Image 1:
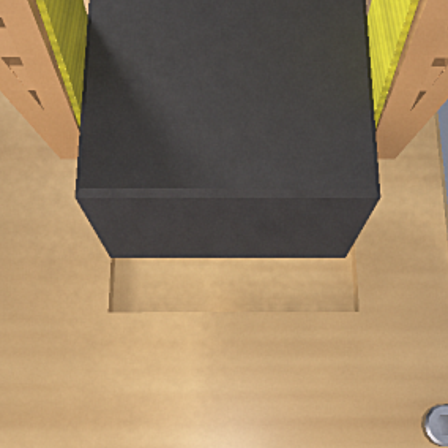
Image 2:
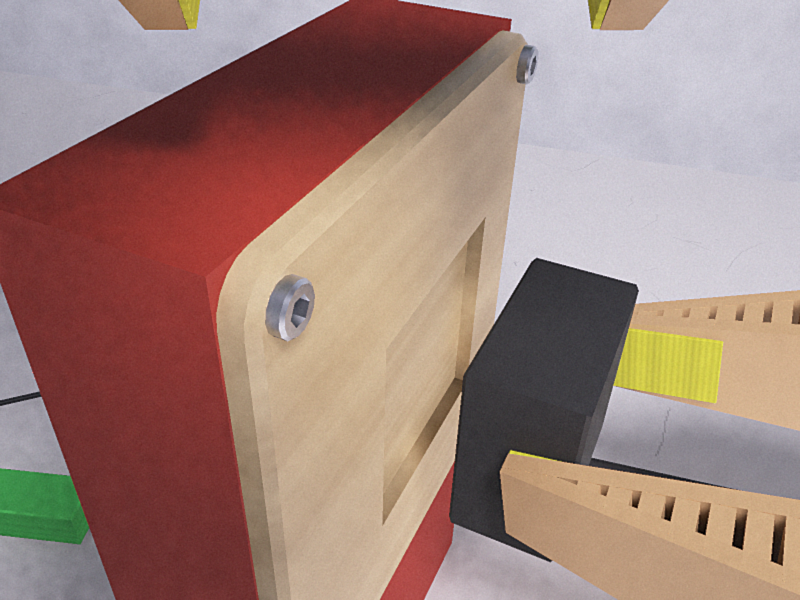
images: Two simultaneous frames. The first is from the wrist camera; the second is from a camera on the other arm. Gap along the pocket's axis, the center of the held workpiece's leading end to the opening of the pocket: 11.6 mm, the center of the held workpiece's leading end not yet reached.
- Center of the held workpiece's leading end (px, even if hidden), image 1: (228, 155)
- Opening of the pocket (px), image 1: (233, 197)
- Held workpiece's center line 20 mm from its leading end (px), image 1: (227, 62)
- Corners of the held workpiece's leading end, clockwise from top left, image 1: (126, 64), (329, 64), (339, 255), (116, 255)
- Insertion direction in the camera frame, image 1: [-0.01, 0.22, 0.98]
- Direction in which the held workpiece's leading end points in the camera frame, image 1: [-0.01, 0.22, 0.97]
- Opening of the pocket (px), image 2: (434, 368)
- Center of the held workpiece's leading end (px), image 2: (490, 386)
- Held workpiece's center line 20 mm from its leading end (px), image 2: (597, 422)
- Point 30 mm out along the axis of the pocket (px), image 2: (589, 420)
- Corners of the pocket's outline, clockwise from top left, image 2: (485, 216), (467, 381), (382, 526), (386, 349)
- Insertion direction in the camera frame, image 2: [-0.90, -0.28, 0.32]
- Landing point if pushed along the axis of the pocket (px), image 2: (433, 367)
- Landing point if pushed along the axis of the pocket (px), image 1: (228, 191)
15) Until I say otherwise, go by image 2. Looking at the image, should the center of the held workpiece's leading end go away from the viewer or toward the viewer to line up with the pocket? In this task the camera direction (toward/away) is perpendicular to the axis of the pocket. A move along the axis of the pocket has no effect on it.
Away
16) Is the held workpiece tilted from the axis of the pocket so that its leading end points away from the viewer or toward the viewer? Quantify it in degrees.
0°
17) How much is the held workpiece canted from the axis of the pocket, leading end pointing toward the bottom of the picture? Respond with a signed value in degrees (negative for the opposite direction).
0
